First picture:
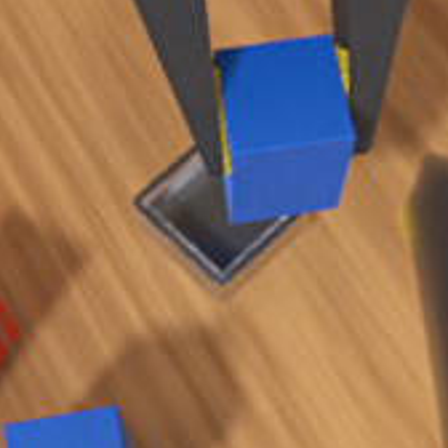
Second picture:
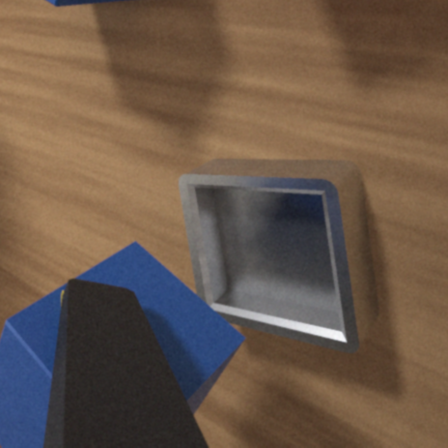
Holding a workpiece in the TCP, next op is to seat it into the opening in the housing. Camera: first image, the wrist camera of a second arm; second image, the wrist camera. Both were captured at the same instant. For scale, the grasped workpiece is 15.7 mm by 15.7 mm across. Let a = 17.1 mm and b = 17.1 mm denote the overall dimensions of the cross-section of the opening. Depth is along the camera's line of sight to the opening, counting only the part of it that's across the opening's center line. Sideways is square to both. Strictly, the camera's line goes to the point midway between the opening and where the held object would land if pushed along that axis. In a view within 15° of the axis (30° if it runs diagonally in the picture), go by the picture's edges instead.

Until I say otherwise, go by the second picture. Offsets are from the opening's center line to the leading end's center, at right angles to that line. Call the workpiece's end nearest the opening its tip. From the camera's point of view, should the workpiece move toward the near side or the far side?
Toward the near side.
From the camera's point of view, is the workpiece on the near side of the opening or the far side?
The far side.
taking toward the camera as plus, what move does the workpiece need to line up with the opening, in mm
+8 mm
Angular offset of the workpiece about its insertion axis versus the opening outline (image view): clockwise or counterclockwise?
clockwise
